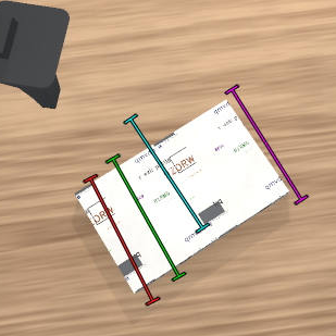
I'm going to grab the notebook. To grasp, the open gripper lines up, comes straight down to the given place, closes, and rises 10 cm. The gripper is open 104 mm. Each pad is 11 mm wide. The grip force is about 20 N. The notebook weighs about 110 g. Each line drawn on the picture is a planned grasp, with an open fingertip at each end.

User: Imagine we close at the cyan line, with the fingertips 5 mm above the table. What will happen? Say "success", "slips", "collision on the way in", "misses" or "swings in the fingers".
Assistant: collision on the way in
